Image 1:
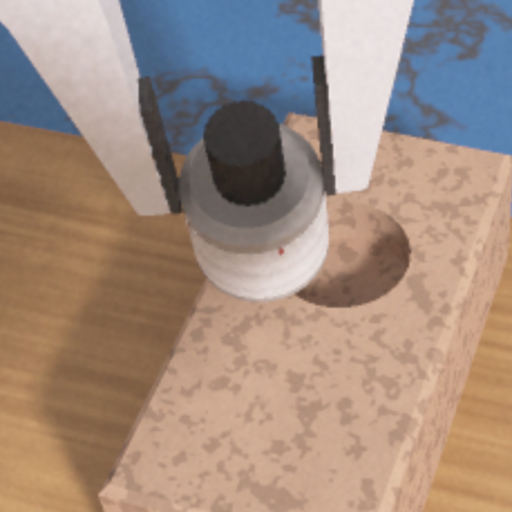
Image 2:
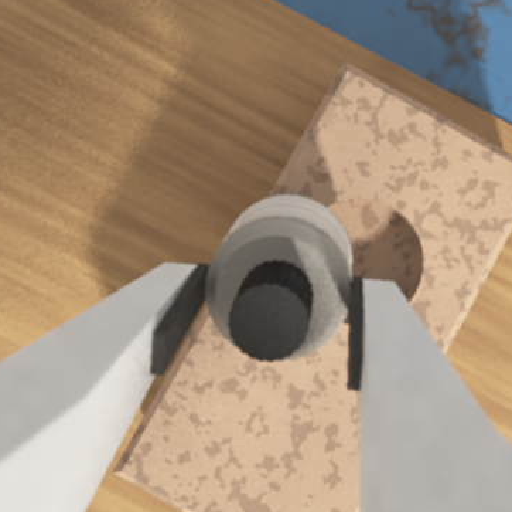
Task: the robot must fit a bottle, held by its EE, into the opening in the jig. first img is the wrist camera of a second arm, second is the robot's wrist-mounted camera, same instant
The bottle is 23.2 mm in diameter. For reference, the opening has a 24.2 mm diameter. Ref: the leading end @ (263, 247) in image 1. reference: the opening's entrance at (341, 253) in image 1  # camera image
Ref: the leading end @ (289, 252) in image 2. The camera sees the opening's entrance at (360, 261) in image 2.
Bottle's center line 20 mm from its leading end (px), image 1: (251, 187)
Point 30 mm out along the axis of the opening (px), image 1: (332, 129)
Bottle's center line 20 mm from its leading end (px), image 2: (279, 287)
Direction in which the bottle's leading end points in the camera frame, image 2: [-0.01, -0.13, 0.99]
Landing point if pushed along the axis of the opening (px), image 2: (290, 251)
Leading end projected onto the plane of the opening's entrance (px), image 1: (264, 258)

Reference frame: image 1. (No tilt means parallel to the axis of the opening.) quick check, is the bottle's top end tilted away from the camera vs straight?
no

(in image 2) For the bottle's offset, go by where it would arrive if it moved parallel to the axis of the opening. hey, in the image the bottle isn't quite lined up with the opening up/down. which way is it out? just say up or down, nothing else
up

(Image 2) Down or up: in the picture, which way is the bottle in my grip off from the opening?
up

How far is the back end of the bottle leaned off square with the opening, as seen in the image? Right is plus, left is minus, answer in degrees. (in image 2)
-2°

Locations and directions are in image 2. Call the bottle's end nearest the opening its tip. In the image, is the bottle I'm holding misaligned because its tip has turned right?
Yes
